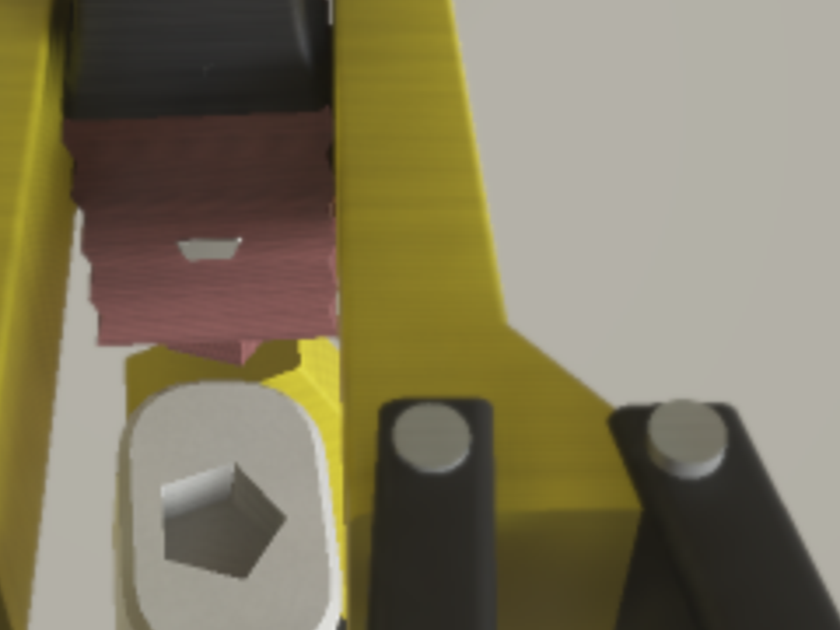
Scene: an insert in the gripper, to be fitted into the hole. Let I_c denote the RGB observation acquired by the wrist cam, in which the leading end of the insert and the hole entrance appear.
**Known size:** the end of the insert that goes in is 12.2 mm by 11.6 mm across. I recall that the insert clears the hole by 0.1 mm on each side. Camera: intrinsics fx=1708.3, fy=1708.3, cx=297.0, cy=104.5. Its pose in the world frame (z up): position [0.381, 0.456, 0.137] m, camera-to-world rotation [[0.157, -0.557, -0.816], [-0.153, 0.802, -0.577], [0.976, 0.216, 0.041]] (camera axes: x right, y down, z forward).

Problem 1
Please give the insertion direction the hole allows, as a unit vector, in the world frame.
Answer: [-0.99, 0.14, 0.07]
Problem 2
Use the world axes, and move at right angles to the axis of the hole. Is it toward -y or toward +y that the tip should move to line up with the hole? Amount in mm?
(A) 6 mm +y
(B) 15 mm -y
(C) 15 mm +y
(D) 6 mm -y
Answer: C
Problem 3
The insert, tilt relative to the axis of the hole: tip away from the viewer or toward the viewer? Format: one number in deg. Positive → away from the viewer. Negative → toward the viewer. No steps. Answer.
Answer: -1.0
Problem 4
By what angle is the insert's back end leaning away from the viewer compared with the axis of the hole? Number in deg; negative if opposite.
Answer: 1.0
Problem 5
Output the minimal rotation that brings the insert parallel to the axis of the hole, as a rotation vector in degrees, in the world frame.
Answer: [-1, -8, 1]
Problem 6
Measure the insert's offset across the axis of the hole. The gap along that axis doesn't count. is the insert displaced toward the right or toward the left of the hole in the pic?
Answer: toward the left
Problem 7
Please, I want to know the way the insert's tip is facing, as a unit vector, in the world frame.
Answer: [-0.97, 0.15, 0.20]
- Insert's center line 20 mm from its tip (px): (209, 179)
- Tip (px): (221, 318)
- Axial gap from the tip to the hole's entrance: 10 mm
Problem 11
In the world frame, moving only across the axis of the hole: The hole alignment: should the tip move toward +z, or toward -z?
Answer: +z
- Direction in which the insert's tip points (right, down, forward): [0.02, 0.70, 0.71]
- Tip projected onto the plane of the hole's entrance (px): (213, 378)
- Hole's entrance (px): (219, 520)
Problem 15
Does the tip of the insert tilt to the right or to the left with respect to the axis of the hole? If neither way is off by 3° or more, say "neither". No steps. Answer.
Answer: Right
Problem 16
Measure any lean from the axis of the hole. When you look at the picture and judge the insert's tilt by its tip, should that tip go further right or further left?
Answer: The tip should go further left.
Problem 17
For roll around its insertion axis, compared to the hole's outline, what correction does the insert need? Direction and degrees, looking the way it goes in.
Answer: Counterclockwise 4.1°
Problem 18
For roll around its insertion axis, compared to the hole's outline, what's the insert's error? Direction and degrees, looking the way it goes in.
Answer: Clockwise 4.1°
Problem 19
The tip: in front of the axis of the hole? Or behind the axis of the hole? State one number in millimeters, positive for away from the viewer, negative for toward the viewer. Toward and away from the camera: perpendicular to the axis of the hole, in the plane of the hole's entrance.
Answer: 16
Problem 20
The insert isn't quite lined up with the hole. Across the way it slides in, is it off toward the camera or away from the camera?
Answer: away
